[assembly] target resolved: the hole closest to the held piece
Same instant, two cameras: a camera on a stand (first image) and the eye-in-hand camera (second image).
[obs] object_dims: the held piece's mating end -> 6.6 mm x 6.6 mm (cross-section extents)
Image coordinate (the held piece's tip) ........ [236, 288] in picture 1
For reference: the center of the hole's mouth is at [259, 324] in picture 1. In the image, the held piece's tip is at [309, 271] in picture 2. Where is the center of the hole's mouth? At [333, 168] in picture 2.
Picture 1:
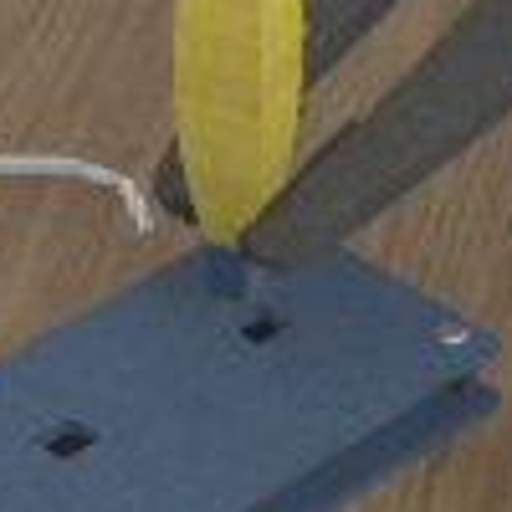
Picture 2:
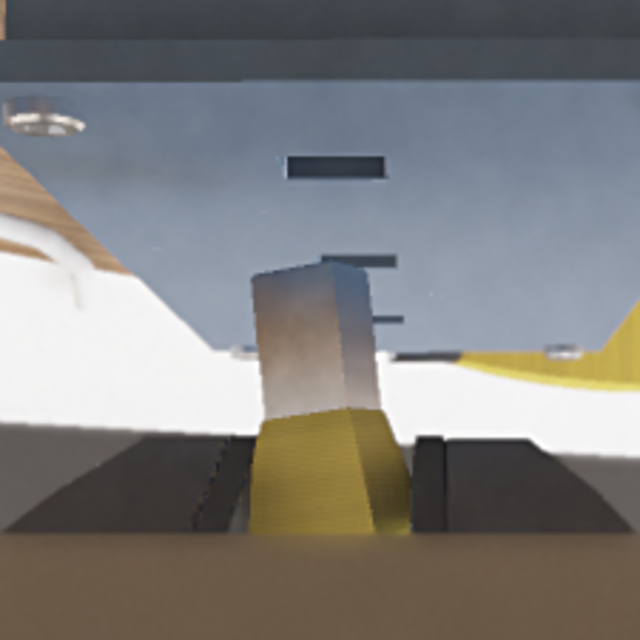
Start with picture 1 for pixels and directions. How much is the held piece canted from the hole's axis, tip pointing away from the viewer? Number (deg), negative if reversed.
5
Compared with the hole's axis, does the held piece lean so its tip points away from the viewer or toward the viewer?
Away
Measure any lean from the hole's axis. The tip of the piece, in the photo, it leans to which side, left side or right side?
left
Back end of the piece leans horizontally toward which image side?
Right
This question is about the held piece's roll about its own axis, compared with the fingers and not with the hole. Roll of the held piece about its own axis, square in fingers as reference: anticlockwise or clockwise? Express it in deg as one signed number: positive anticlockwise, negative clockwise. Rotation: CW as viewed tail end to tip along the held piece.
21
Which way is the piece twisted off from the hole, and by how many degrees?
Counterclockwise, 21°
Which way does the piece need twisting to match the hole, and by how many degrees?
Clockwise, 21°
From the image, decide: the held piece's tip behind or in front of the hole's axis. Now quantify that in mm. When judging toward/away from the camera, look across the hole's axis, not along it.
In front, 0.3 mm
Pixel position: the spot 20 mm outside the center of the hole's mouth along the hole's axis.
[252, 217]
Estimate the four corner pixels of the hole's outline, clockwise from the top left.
[226, 324], [261, 304], [293, 323], [258, 344]
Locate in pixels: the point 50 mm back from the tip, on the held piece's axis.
[239, 22]
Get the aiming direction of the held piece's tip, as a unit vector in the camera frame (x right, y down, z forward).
[-0.05, 0.63, 0.78]
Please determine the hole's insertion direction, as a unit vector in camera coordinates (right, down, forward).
[0.02, 0.69, 0.72]
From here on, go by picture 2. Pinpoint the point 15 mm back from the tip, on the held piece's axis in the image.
[330, 474]
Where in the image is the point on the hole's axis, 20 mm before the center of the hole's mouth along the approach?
[331, 440]
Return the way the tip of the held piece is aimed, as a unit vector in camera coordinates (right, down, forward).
[-0.11, -0.97, 0.22]
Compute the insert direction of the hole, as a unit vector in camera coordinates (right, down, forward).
[0.00, -0.97, 0.23]
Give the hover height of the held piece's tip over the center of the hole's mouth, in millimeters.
7.3 mm
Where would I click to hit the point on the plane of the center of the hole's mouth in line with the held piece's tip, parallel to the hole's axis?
[311, 176]
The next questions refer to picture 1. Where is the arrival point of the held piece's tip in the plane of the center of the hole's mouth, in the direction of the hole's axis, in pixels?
[239, 326]
